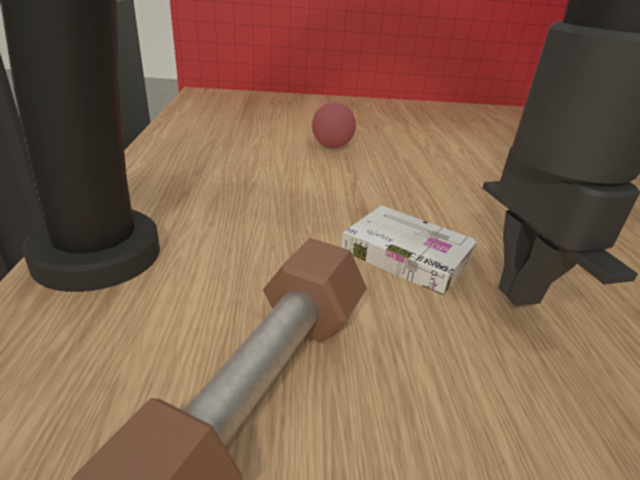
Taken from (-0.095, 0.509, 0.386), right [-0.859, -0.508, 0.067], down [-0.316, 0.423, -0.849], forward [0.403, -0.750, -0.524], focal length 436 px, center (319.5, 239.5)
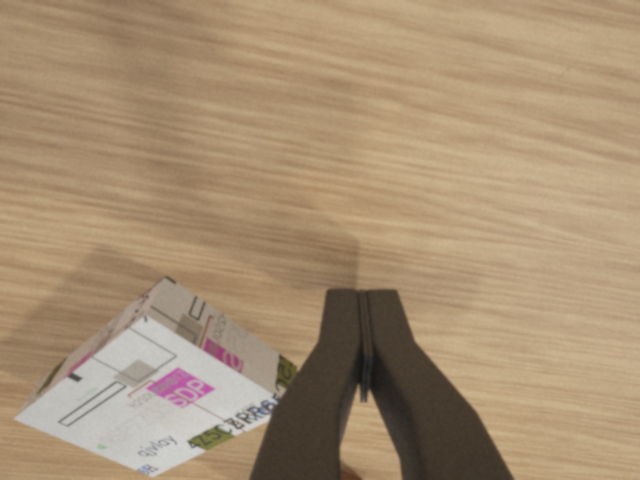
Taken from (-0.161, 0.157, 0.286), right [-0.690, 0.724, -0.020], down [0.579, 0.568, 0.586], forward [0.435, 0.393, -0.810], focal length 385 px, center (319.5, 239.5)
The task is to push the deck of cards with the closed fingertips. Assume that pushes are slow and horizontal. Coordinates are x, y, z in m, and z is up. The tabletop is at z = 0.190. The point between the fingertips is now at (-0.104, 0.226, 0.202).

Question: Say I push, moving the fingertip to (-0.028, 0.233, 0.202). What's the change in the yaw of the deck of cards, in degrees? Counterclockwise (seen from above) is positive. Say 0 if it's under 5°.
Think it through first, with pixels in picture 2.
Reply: The push goes from (360, 313) to (232, 415).
In picture 2, it goes mostly left.
The center of mass is at (158, 392). Projected to the push's height, it's at (155, 400).
The push's line passes below the center of mass.
Pushing left, below the center of mass, turns it clockwise.
Answer: -30
